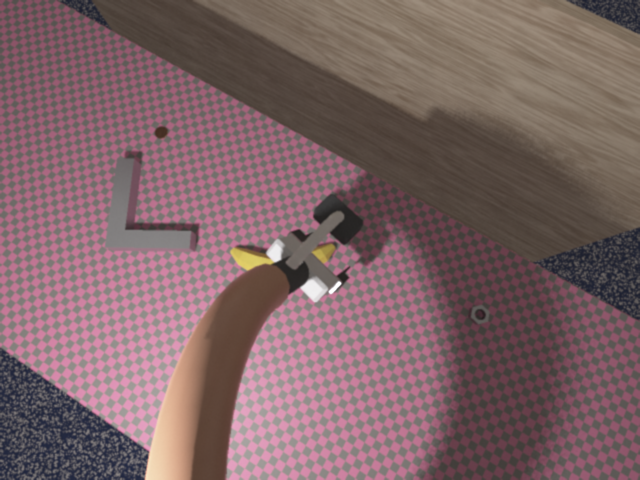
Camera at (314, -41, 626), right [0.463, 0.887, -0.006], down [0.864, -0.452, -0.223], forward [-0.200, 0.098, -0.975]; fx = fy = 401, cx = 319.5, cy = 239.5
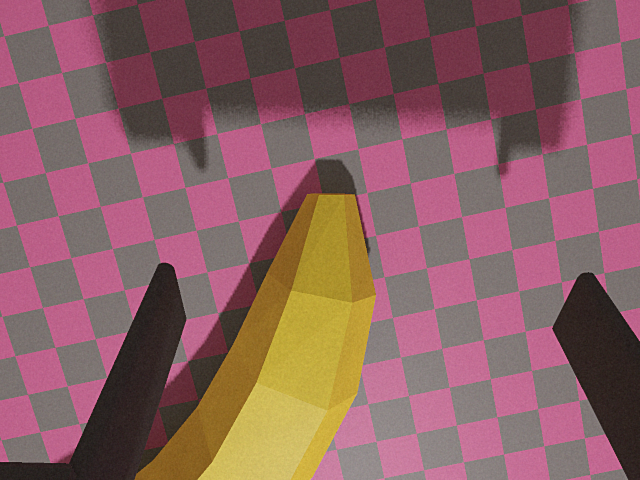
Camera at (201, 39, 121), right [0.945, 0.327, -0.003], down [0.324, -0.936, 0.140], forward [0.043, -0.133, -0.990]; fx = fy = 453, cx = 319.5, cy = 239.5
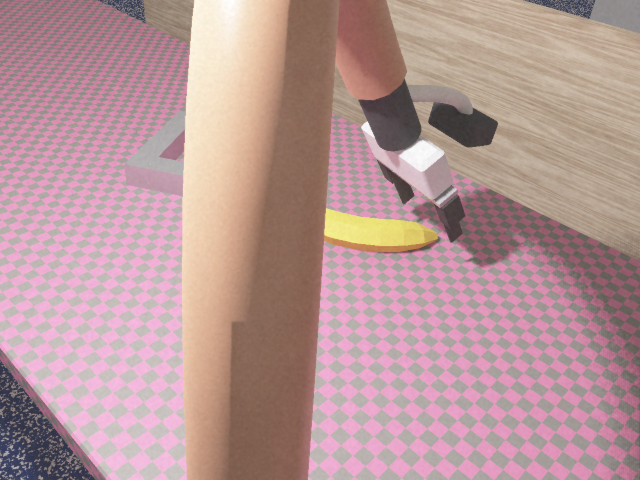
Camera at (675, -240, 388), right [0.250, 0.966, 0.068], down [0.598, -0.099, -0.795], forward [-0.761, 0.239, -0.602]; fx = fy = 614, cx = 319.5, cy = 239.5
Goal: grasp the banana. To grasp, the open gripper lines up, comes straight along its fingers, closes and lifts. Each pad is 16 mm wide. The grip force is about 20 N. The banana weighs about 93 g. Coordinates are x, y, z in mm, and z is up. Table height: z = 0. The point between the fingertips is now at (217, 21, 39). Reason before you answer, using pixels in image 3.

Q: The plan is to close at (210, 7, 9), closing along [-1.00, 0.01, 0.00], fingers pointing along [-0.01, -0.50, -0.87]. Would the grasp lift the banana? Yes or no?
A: Open fingertips: (401, 219) and (425, 260)
Their height above the table: 9 mm
Way in: clear.
The fingers overlap it by 17 mm from their tips.
Width at the pads: 29 mm
Once gripped, the pads press on it about 10° from head-on.
Weight: about 93 g
Center of mass: (358, 230)
The pads can hold that.
Answer: Yes
